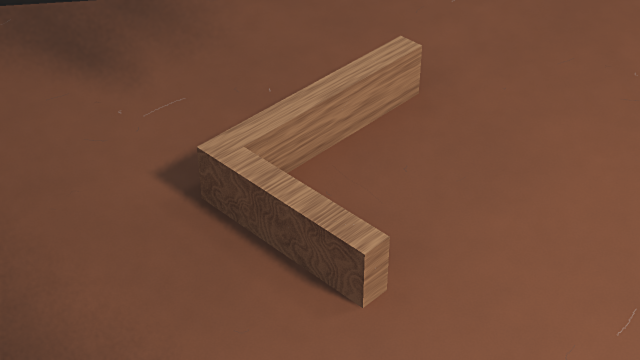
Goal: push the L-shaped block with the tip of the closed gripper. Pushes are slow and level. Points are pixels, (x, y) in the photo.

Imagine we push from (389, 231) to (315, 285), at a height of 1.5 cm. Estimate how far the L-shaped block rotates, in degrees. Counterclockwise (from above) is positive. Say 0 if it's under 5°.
-21
